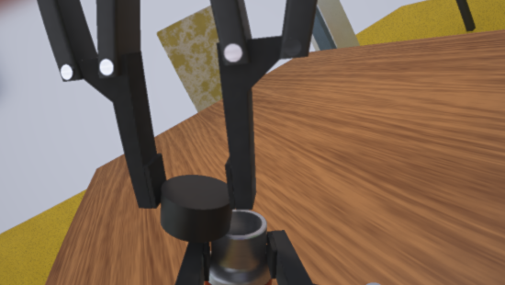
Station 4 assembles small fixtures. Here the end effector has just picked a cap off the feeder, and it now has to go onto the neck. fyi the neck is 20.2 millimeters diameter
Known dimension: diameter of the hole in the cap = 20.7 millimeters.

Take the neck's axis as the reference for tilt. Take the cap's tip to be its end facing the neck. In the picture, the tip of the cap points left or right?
left

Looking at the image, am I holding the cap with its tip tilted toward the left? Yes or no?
Yes

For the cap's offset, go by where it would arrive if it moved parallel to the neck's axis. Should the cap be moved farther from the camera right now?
Yes

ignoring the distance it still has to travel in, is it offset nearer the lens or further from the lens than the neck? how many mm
nearer the lens, 5.2 mm

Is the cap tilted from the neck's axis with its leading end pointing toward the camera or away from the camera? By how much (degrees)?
away, 1.3 degrees
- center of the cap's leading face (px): (195, 222)
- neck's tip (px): (238, 222)
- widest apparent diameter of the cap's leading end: 70 px
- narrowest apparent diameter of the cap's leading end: 38 px
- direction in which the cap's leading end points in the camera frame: [-0.11, 0.99, 0.13]
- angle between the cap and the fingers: 12.9 degrees
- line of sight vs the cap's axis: 56.4 degrees
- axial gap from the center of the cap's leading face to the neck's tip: 3.6 mm
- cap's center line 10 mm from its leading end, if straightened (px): (193, 196)
